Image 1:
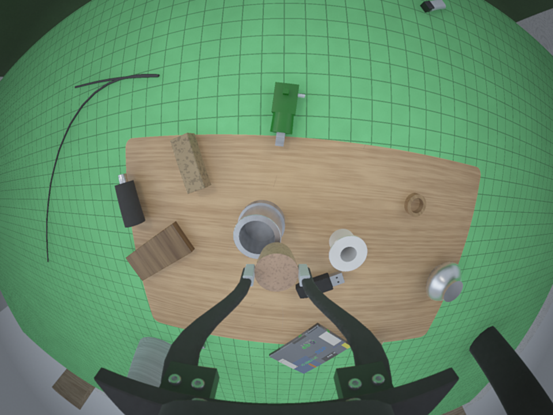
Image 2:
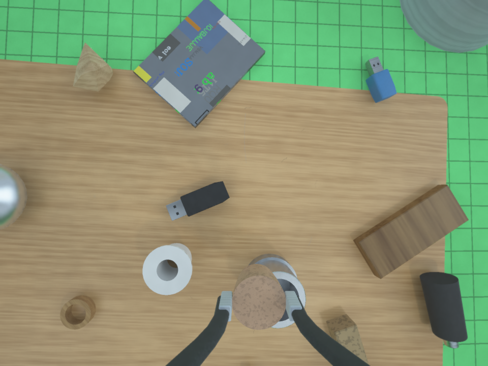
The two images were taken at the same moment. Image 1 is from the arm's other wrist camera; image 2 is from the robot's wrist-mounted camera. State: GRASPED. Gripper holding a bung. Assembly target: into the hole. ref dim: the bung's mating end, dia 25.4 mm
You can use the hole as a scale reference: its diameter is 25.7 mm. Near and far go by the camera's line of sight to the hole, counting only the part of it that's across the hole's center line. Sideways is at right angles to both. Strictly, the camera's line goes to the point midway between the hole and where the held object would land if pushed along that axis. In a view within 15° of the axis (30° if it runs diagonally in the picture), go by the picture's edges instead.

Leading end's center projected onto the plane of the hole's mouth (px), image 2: [255, 280]
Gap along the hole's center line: 4.2 mm
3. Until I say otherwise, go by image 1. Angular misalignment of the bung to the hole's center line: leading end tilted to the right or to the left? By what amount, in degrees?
3° left
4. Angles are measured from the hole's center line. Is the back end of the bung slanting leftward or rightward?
It slants rightward.
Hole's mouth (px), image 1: [256, 237]
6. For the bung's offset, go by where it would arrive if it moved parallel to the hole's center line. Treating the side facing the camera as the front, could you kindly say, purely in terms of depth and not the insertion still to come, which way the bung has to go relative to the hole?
Toward the front
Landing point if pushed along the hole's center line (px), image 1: [276, 254]
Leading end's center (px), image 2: [256, 282]
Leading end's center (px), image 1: [276, 256]
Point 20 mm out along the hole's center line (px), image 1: [252, 250]
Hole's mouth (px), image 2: [278, 300]
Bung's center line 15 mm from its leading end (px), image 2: [257, 294]
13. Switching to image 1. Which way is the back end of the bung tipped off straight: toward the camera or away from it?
The back end is tipped toward the camera.
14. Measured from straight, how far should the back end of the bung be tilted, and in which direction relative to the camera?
3°, away from the camera
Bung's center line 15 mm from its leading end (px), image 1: [276, 267]
